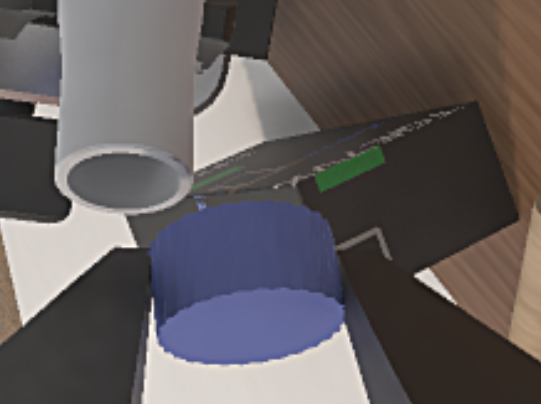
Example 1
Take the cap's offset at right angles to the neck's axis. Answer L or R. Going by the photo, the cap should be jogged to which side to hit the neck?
L

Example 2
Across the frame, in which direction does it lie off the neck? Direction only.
right

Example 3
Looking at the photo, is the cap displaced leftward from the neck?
No

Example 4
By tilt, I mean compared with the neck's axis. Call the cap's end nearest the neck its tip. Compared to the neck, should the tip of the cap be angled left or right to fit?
Right.

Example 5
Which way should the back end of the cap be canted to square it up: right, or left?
It should be canted left.
